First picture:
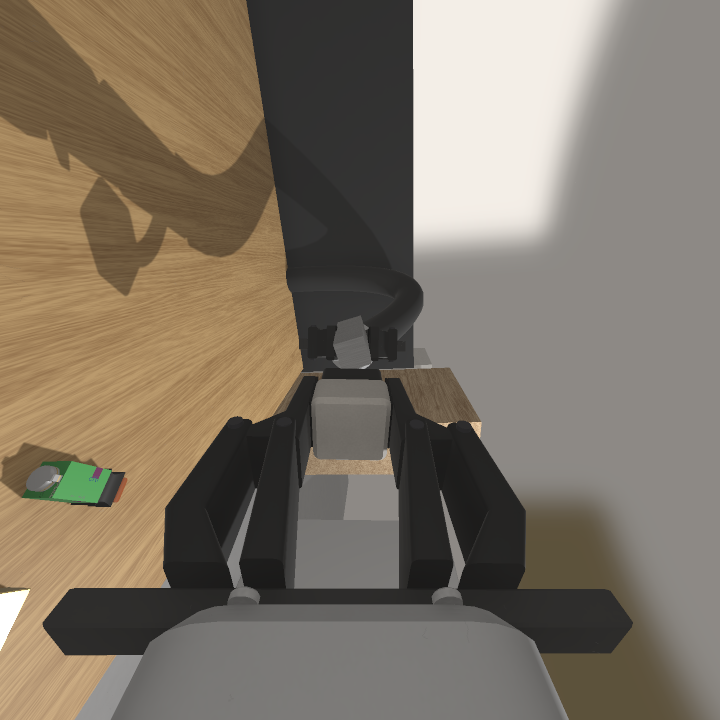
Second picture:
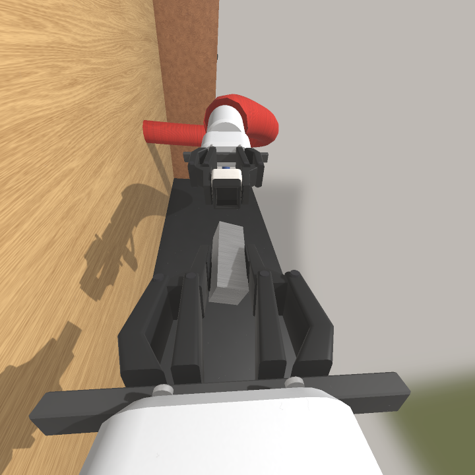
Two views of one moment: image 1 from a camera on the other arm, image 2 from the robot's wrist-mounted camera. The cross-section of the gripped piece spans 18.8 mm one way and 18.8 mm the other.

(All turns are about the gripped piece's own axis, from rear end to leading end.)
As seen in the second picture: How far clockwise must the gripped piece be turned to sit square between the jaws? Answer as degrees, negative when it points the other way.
-19

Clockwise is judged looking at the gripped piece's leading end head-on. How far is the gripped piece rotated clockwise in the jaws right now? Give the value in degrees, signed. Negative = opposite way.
-19

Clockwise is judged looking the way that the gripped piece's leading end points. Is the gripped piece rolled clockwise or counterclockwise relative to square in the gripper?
clockwise

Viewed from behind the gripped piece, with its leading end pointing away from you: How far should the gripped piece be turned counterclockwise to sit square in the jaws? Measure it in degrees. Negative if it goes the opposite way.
19

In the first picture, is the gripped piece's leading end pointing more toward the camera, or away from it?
toward
